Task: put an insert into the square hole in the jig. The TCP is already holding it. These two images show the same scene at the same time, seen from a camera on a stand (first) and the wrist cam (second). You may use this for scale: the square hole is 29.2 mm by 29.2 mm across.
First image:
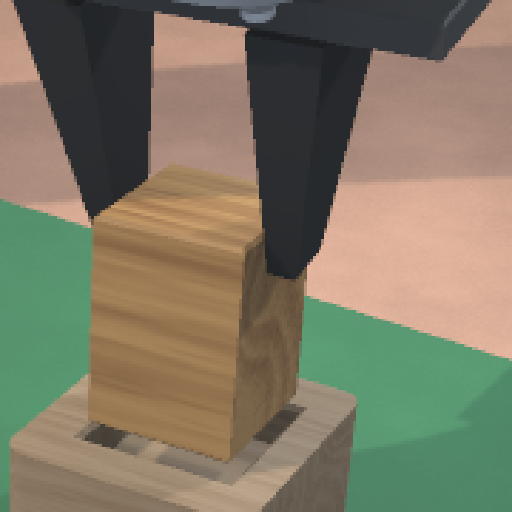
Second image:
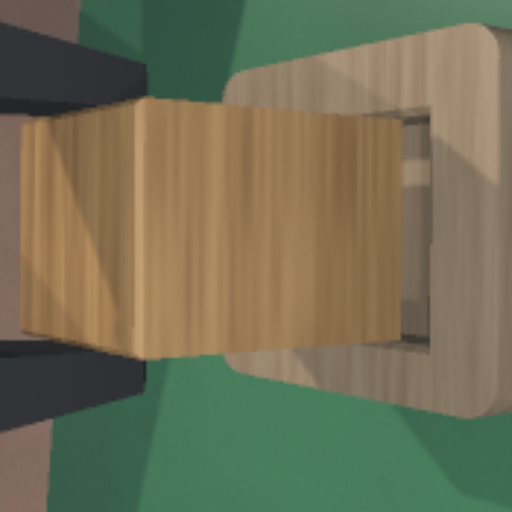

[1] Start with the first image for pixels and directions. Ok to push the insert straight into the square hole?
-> Yes. It's lined up and straight, so guide it straight in.
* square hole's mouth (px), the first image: (191, 422)
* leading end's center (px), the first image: (192, 410)
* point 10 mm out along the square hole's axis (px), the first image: (194, 373)
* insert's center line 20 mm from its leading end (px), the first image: (198, 310)
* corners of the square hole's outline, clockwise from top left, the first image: (81, 436), (157, 368), (300, 408), (230, 482)
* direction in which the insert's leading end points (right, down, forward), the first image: [0.02, 0.86, 0.51]
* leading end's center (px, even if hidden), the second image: (325, 229)
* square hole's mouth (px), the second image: (338, 229)
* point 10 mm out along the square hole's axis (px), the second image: (283, 229)
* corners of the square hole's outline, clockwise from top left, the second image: (267, 133), (425, 113), (423, 345), (266, 325)
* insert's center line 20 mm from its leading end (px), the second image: (209, 229)
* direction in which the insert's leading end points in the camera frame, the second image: [0.86, 0.00, 0.50]
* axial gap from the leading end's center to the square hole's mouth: 2.5 mm
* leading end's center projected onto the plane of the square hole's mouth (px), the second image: (338, 229)
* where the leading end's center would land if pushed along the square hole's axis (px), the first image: (192, 422)
